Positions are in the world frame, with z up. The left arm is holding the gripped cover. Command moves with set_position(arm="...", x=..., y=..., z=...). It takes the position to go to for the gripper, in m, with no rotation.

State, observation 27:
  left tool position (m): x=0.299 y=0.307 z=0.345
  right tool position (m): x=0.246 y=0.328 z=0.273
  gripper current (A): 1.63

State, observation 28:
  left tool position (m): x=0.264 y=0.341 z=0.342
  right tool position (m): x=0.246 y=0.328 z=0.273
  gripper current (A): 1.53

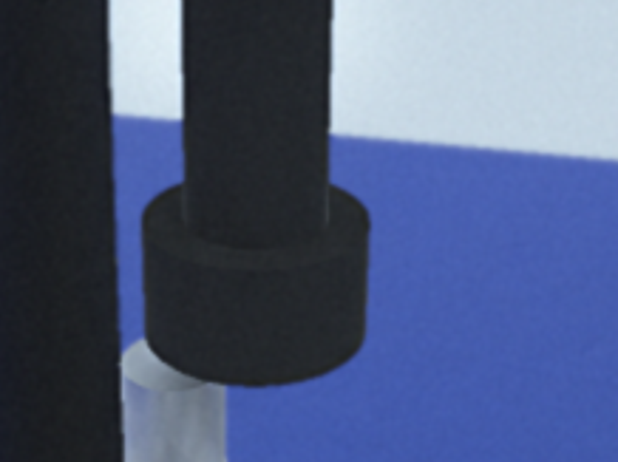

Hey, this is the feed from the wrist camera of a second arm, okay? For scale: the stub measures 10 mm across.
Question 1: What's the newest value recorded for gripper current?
1.53 A
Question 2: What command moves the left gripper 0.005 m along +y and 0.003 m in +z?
set_position(arm="left", x=0.264, y=0.346, z=0.345)
